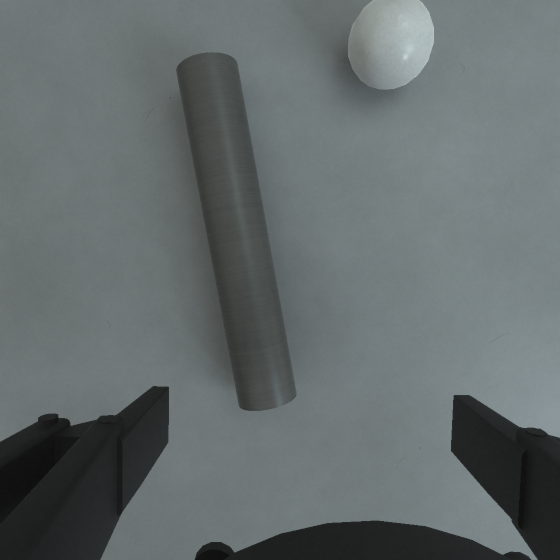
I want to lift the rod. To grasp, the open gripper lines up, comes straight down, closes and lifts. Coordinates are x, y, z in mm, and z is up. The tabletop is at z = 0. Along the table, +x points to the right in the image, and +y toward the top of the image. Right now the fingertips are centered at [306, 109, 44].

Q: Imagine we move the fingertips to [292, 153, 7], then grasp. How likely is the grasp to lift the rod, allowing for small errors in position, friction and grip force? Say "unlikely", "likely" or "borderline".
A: likely

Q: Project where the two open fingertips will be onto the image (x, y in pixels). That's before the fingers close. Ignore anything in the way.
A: [162, 279] and [387, 285]

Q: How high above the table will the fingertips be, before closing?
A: 7 mm
